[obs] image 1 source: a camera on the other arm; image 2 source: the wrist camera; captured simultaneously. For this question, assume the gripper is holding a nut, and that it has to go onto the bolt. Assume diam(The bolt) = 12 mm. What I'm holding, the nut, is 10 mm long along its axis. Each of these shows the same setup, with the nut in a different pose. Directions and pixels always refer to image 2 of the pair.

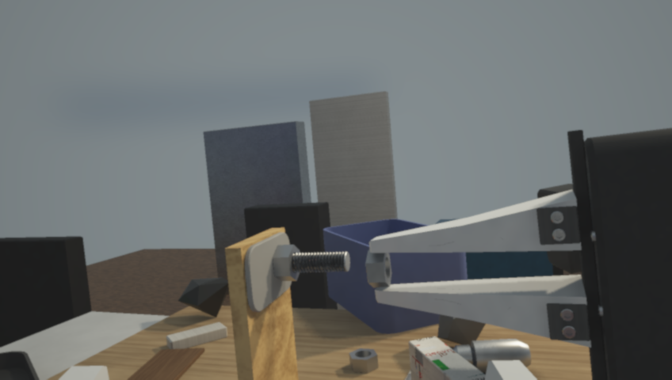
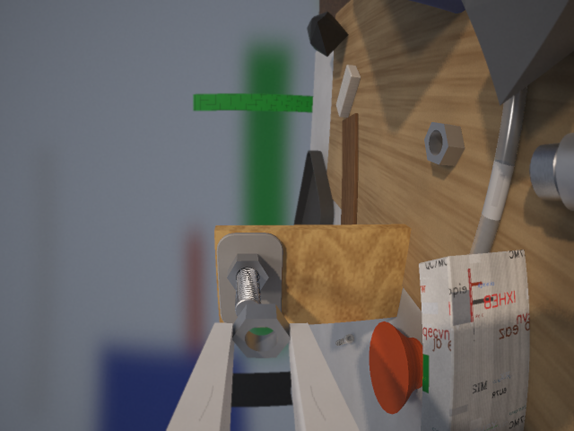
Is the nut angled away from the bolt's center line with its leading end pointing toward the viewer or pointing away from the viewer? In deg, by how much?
1 deg toward
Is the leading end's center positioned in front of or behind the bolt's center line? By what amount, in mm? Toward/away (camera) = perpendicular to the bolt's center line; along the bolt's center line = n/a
1.6 mm in front
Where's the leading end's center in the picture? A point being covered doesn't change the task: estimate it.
[261, 323]
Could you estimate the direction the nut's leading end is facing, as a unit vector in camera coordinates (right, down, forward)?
[-0.06, -0.28, 0.96]

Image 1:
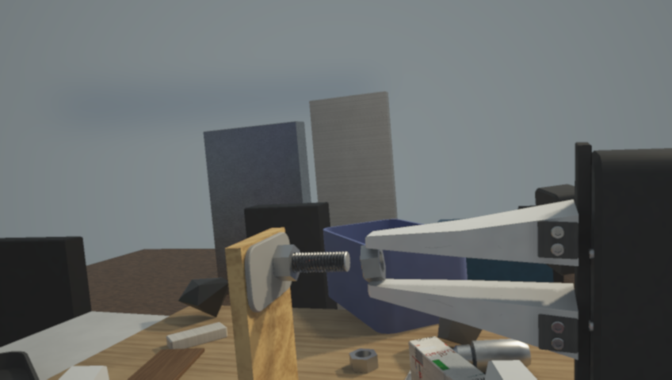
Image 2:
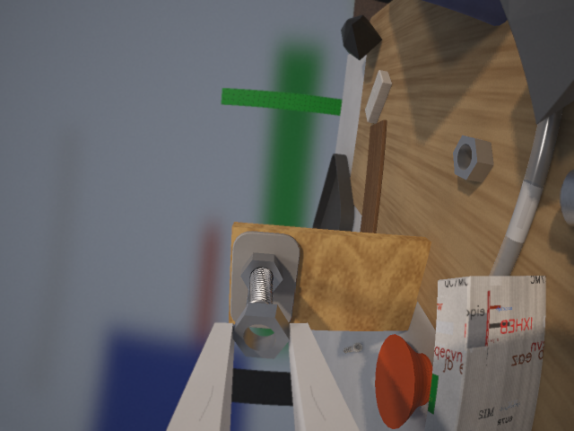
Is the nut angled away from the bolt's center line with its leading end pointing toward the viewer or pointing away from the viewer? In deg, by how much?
2 deg away
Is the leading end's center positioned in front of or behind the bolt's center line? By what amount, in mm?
0.7 mm in front
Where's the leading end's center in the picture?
[263, 323]
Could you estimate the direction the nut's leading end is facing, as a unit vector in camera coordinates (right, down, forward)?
[0.07, -0.22, 0.97]

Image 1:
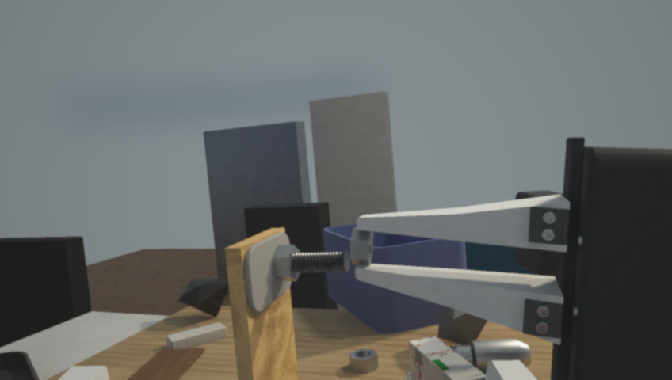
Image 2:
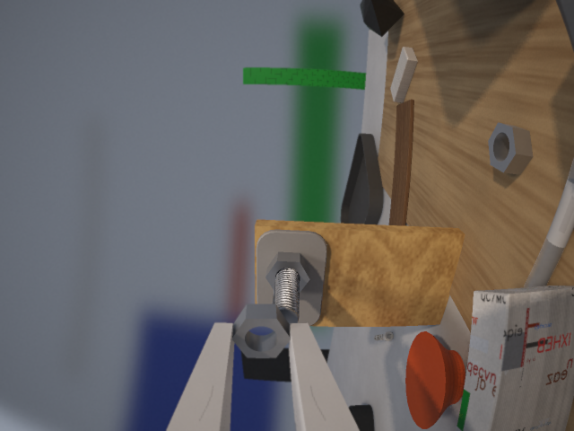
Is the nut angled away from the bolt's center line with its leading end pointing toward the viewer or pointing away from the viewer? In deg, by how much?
4 deg away
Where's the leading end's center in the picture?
[261, 323]
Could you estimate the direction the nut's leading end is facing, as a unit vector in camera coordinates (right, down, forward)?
[-0.06, -0.28, 0.96]

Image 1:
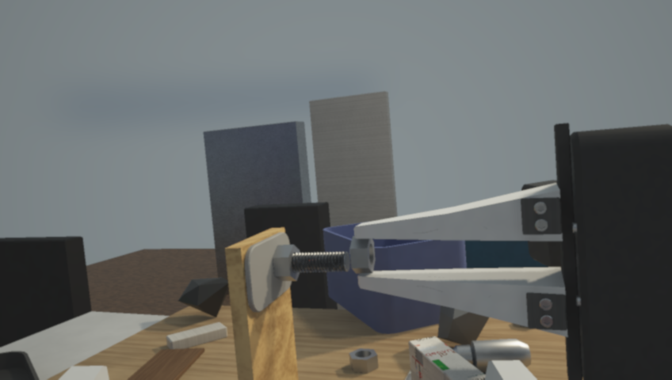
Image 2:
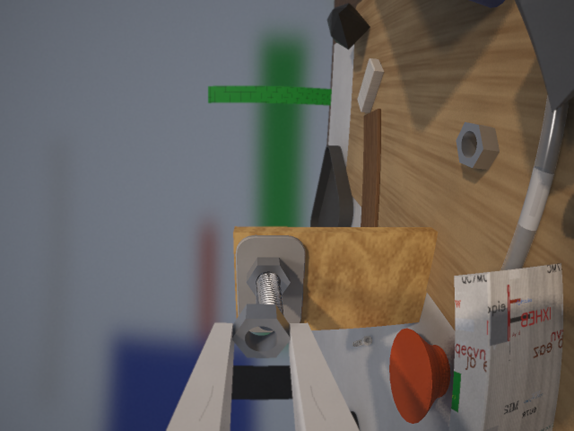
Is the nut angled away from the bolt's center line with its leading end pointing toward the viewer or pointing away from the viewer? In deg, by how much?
0 deg
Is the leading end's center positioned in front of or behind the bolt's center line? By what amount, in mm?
1.3 mm in front
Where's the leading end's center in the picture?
[261, 323]
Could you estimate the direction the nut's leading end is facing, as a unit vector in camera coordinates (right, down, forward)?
[-0.06, -0.28, 0.96]

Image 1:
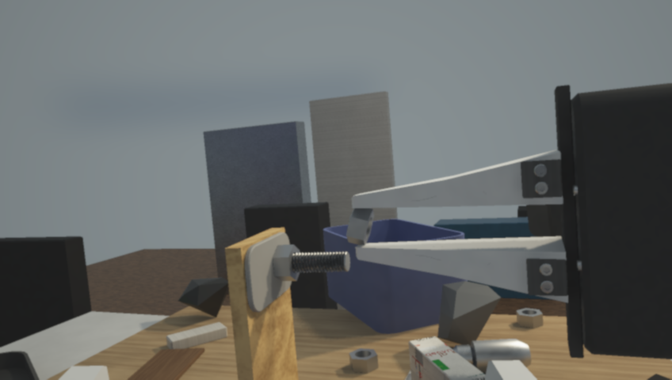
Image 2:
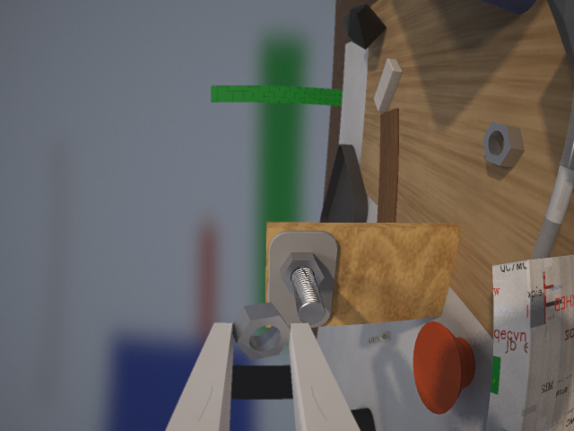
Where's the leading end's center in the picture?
[257, 323]
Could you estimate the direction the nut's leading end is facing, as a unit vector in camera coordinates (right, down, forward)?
[-0.34, -0.27, 0.90]

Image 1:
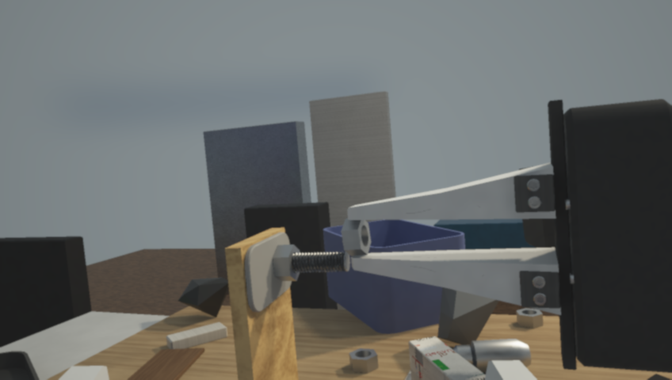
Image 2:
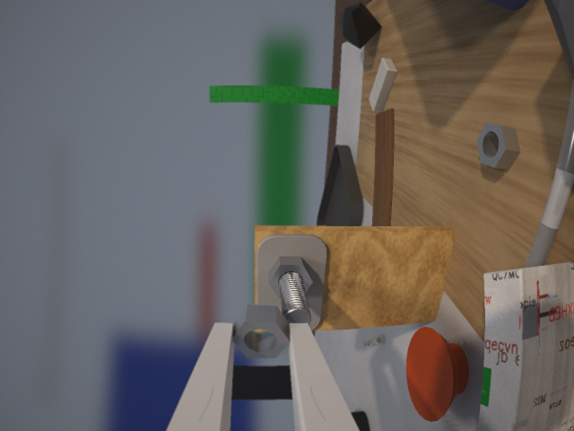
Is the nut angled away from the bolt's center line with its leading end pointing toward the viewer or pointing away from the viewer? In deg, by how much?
5 deg toward
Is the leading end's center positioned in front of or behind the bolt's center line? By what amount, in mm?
1.3 mm in front
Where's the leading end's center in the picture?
[262, 323]
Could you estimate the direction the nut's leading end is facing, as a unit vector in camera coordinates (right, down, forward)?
[0.01, -0.38, 0.93]
